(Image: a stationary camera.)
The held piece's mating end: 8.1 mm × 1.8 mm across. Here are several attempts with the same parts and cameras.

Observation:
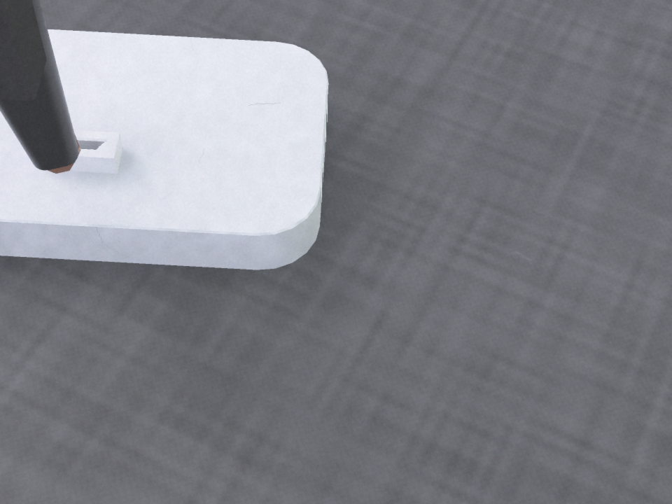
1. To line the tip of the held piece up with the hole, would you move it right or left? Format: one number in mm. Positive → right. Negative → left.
4

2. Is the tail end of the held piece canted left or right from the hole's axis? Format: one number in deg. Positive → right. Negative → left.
-4.2

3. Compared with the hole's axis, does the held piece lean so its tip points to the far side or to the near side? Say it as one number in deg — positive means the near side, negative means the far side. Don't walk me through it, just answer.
-10.7

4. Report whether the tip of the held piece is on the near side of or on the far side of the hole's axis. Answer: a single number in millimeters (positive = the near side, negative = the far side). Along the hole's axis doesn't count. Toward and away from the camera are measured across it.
9

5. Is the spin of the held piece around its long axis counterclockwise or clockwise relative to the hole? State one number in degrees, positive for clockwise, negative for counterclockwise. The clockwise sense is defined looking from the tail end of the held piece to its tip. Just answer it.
-18.1

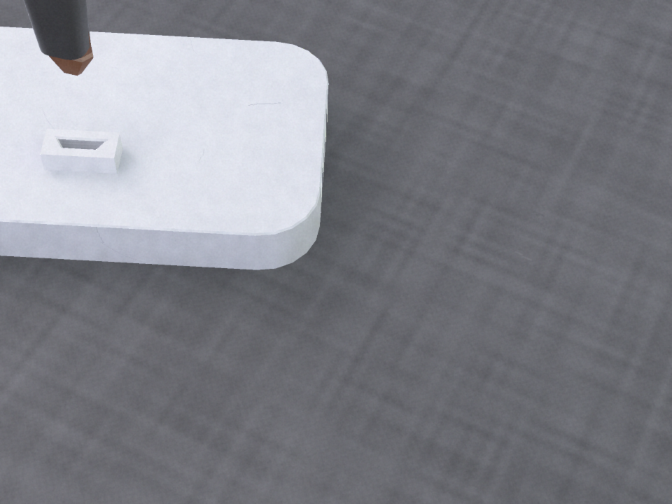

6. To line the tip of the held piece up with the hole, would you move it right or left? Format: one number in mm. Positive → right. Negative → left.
-1

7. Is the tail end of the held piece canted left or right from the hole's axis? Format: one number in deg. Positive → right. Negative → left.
0.1

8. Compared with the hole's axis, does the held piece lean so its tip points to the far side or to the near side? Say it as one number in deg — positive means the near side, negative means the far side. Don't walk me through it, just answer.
0.2

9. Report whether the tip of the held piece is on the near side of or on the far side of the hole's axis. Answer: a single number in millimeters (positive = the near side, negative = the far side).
3

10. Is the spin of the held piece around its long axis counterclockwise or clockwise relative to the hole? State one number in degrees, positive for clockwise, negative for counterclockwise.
12.5

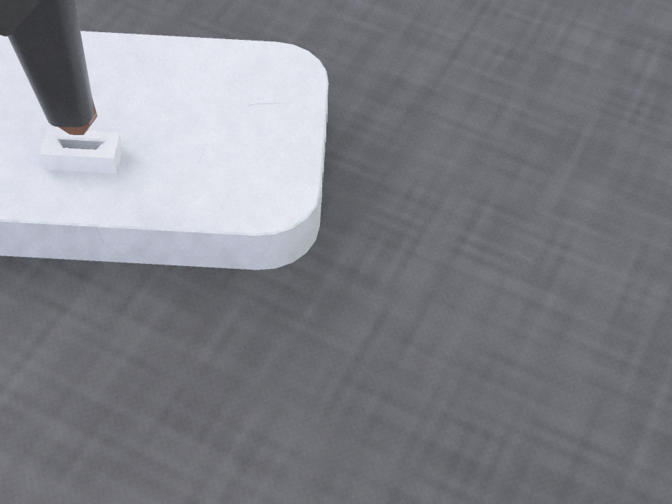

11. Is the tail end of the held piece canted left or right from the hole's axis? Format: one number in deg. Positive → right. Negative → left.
-2.7

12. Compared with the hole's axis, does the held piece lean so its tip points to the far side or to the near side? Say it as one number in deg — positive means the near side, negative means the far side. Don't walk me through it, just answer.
-7.2

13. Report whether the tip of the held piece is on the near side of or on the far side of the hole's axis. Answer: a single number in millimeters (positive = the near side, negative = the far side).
4

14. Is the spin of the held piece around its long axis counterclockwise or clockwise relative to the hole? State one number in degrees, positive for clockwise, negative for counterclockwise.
-3.7

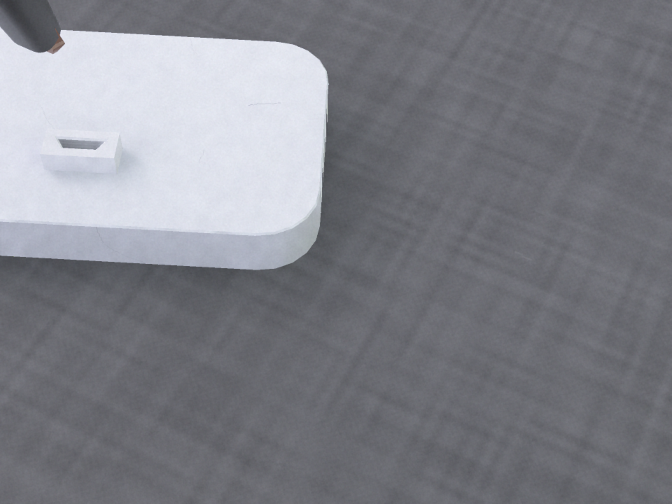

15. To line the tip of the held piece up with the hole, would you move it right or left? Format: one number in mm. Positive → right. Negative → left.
2

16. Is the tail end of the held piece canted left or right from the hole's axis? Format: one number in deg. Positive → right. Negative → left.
-11.0

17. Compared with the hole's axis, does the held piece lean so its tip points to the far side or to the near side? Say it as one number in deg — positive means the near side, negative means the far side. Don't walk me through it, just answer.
-17.9

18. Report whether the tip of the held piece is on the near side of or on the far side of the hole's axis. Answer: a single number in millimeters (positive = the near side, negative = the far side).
1

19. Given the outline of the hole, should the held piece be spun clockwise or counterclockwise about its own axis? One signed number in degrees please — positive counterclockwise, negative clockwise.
23.4

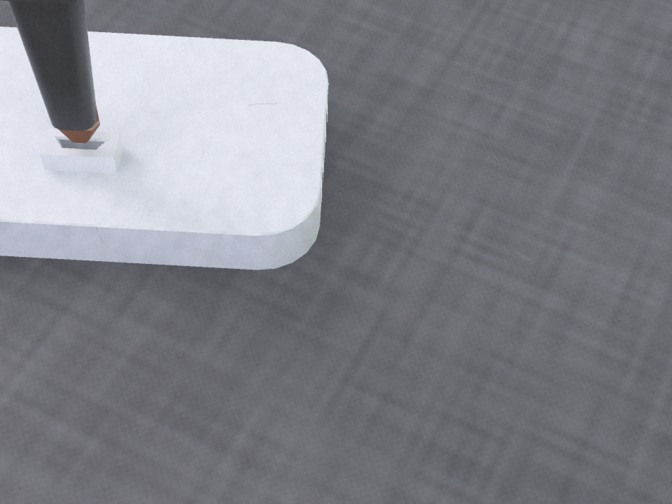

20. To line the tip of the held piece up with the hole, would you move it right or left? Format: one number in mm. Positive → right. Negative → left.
0

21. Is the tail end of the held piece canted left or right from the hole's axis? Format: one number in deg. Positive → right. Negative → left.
0.0

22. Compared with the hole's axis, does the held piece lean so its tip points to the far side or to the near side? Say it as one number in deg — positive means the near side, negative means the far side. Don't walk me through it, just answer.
0.0

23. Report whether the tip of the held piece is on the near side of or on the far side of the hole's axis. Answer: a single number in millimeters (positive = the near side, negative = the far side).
0

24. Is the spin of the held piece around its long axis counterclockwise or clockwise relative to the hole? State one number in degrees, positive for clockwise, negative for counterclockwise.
0.0

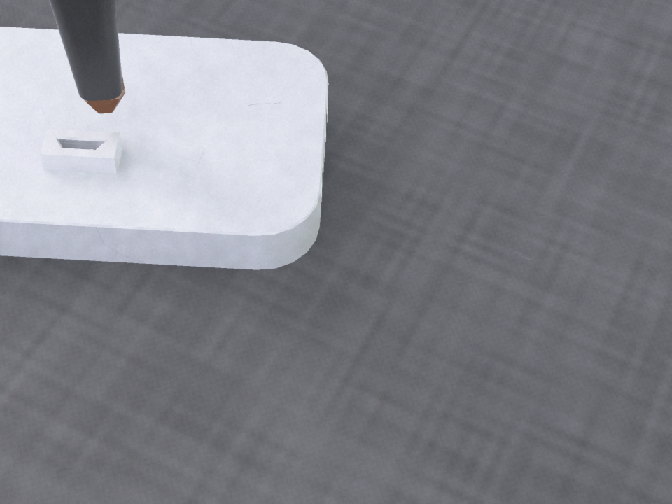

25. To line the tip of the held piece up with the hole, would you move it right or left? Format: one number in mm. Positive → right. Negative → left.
-6

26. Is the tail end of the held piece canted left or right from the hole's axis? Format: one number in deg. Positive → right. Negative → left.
0.0

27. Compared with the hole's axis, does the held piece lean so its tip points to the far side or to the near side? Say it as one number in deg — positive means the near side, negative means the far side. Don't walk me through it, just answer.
0.0

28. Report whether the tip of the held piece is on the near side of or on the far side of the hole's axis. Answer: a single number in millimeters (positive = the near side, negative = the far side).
-5

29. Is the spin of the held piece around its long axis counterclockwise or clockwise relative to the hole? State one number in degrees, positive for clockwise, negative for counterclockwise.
-9.0

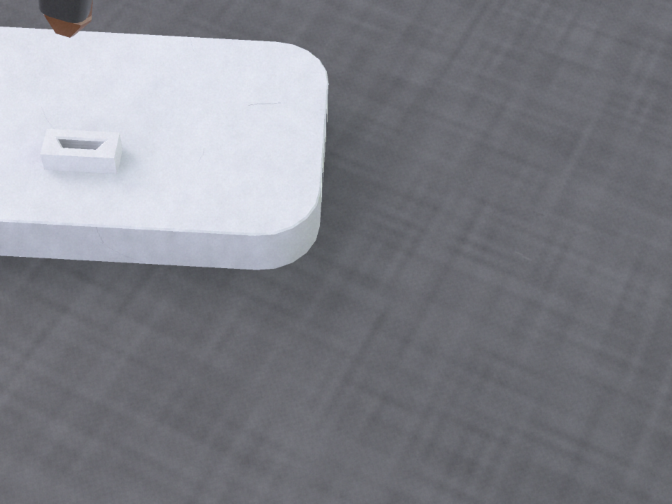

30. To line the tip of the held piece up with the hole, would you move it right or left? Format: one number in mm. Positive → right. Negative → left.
-1

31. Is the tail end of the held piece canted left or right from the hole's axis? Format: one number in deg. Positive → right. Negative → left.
10.5

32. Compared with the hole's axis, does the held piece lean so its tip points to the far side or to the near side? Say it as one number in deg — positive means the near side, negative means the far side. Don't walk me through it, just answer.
-5.5

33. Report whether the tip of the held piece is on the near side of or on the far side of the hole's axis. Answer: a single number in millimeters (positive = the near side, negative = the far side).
1

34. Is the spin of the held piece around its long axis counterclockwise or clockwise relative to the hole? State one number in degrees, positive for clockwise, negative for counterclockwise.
7.0

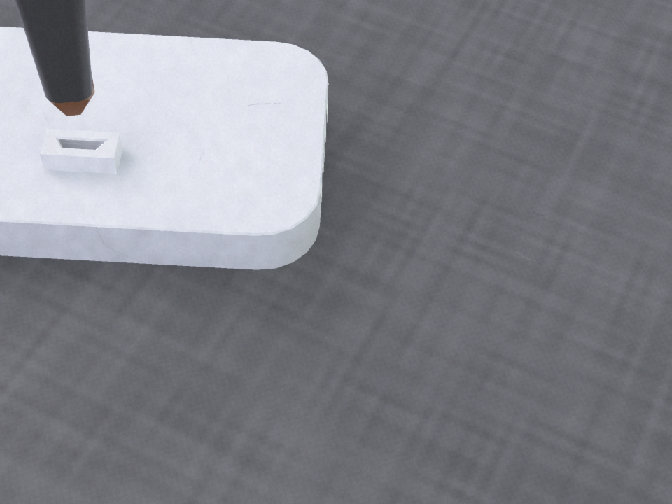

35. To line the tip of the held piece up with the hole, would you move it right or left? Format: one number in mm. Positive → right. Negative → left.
0

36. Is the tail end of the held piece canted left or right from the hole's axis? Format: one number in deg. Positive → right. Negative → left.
1.3

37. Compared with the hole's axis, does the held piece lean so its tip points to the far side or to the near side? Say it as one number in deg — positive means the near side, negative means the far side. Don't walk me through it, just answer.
-1.6

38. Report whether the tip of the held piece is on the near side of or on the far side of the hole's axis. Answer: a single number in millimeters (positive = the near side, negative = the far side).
4

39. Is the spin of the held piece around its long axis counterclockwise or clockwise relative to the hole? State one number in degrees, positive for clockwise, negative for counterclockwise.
-13.7
